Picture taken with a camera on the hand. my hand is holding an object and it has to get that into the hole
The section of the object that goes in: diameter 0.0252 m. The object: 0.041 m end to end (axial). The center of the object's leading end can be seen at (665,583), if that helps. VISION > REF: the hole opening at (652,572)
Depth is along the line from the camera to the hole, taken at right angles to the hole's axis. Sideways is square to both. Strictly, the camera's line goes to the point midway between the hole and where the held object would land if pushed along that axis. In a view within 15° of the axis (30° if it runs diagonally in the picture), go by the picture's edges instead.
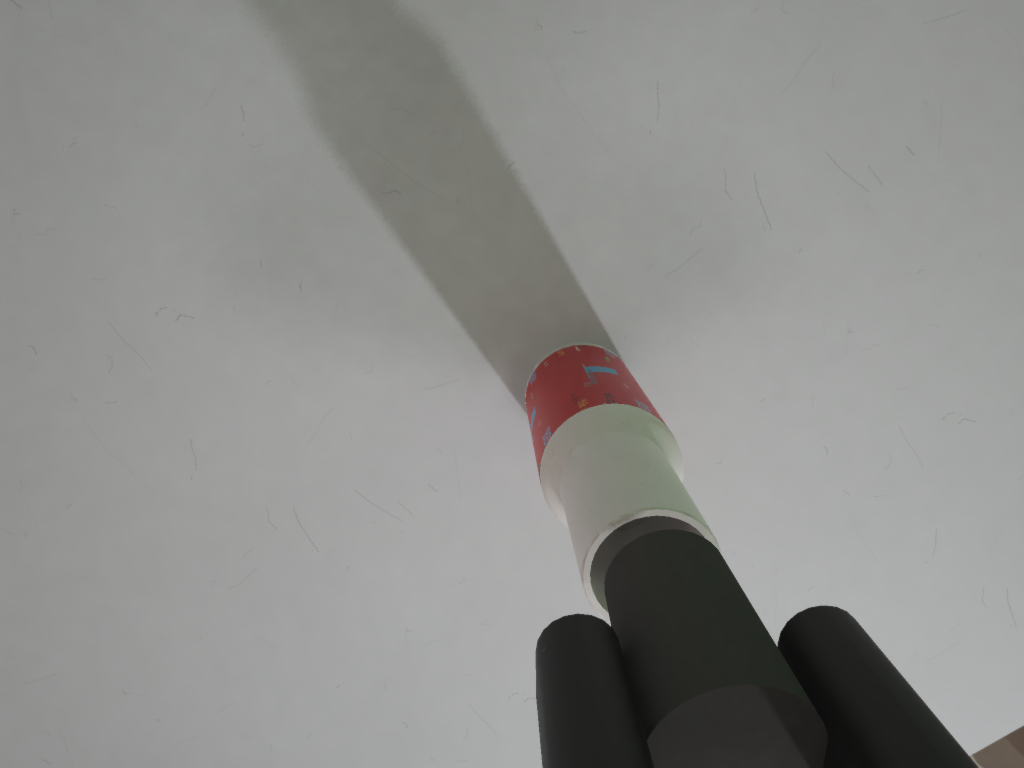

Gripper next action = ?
Tilt the object's tail end 3 degrees toward the camera, pivoting on its tip. Move the object 1.6 mm left and 3.9 mm away from the camera. Then guide it straight in.

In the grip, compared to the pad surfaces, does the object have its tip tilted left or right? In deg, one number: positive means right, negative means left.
-1
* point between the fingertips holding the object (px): (696,667)
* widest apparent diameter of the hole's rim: 126 px
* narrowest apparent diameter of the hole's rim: 108 px
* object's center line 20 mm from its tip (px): (693,654)
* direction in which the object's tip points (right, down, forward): [-0.04, -0.35, 0.93]
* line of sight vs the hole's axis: 34 degrees
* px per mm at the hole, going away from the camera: 4.2
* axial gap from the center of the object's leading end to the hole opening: 10.7 mm
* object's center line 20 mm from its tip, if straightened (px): (694,649)
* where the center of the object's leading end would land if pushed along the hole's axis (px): (653,554)
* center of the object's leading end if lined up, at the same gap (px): (664,602)
